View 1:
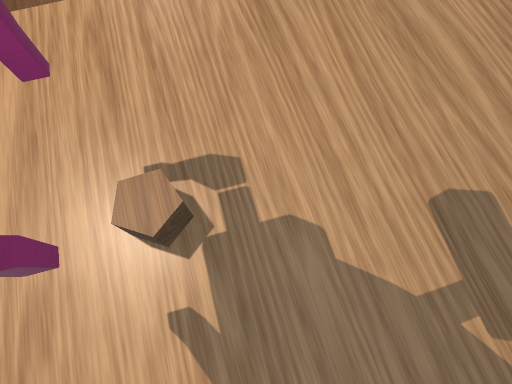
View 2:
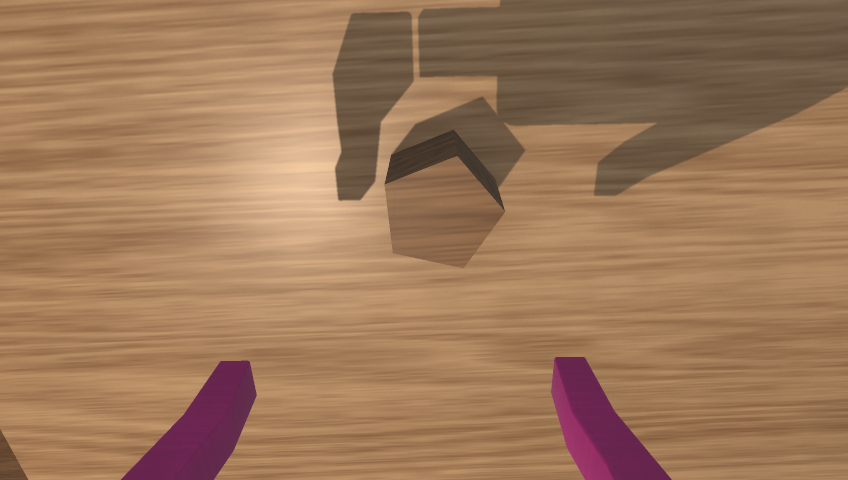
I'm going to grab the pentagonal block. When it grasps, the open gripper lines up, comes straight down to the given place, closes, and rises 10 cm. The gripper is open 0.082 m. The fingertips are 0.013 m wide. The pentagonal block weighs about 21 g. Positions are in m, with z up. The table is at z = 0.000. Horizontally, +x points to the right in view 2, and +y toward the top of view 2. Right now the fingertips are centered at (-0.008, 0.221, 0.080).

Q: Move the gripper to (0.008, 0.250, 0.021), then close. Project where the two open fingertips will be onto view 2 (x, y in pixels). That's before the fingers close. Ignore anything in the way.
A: (337, 200) and (574, 196)

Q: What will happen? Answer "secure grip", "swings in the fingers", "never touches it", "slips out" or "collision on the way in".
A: secure grip

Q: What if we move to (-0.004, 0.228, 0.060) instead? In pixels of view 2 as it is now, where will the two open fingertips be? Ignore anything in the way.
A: (280, 316) and (552, 312)
